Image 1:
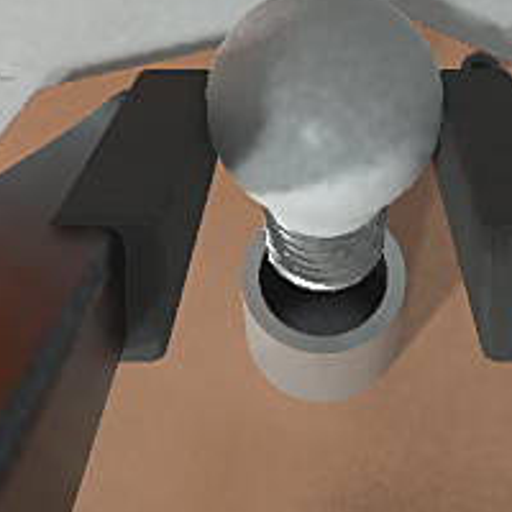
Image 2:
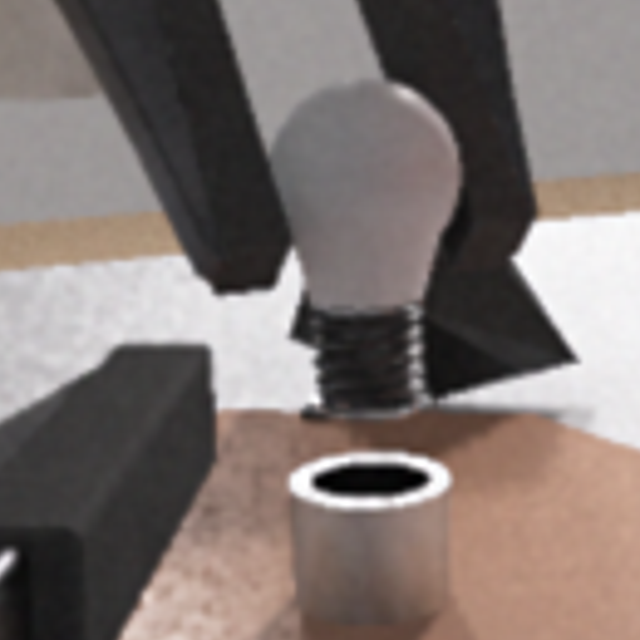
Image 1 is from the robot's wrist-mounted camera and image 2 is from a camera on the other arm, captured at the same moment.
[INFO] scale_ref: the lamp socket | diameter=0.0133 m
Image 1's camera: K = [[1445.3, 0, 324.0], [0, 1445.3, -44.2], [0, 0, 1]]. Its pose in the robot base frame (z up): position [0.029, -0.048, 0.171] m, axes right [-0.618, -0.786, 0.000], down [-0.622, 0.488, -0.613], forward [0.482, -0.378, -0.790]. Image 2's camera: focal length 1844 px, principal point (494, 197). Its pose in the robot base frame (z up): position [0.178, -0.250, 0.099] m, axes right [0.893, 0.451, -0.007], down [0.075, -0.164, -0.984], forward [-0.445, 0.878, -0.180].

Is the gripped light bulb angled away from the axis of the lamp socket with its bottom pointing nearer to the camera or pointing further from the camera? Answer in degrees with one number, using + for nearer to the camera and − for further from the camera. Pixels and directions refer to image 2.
0.0
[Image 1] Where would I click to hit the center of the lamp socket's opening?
(323, 275)
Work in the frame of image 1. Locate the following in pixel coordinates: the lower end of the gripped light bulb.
(324, 237)
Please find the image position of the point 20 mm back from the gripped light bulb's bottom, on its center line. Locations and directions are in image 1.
(324, 131)
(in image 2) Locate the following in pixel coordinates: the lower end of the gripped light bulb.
(368, 405)
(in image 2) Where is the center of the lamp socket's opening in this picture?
(370, 479)
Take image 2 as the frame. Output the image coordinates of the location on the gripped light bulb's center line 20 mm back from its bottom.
(364, 220)
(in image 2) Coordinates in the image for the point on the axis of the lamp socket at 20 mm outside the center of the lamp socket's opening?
(366, 297)
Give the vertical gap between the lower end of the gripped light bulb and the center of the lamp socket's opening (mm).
8.3 mm
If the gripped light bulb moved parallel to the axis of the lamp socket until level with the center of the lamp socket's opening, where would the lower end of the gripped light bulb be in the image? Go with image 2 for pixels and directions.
(369, 480)
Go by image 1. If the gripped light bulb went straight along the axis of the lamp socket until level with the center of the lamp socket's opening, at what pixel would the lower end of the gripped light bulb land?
(324, 274)
